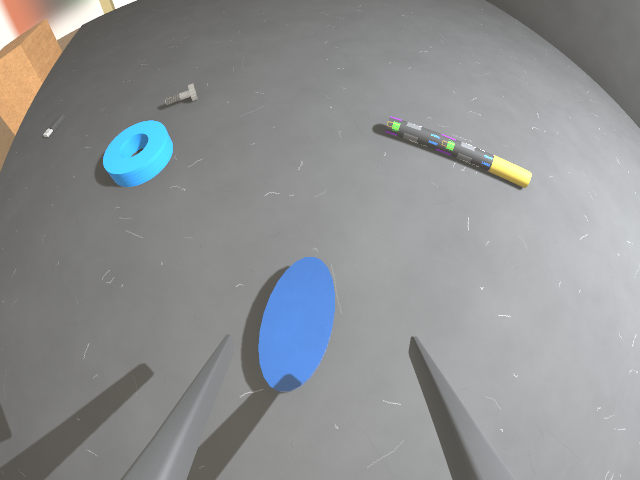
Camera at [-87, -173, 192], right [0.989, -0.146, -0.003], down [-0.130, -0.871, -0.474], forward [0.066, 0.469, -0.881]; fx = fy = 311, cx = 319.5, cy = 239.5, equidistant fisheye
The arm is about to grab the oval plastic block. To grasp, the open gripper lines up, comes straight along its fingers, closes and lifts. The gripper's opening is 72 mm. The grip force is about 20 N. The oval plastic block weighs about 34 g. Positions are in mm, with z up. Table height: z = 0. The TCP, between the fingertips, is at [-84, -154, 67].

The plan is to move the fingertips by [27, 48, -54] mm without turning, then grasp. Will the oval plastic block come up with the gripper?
No.
